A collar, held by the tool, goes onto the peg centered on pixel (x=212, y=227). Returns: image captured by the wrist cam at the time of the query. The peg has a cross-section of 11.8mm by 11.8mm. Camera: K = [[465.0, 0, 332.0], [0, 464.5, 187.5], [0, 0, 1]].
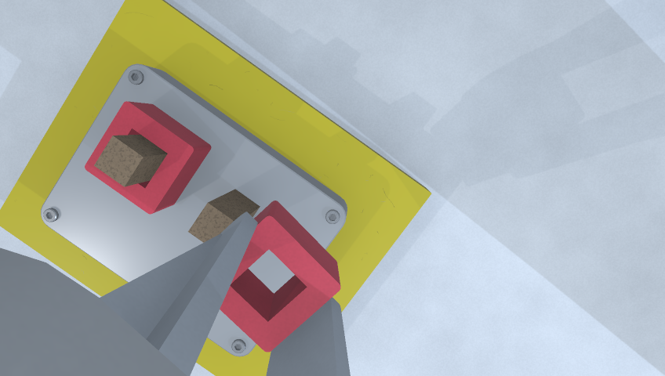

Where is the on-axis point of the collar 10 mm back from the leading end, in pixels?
(271, 273)
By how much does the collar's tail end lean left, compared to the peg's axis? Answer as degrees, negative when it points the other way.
-6
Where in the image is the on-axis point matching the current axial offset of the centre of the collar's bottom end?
(210, 229)
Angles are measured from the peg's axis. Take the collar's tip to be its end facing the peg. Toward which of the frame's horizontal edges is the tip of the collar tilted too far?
Toward the top edge
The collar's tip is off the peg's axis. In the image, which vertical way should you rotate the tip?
Down
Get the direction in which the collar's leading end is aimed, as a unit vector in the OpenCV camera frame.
[-0.04, -0.19, 0.98]
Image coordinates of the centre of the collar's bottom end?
(274, 261)
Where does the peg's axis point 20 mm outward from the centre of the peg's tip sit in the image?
(189, 243)
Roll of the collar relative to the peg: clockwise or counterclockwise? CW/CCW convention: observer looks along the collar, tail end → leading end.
clockwise
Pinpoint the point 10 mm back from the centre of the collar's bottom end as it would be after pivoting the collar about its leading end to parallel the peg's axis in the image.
(268, 271)
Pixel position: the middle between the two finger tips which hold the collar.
(268, 273)
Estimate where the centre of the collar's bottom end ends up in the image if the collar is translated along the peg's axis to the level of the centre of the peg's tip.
(275, 259)
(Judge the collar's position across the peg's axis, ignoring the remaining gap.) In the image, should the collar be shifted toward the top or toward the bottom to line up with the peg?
Toward the top
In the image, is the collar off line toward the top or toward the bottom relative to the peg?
Toward the bottom
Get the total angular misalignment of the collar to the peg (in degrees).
7 degrees
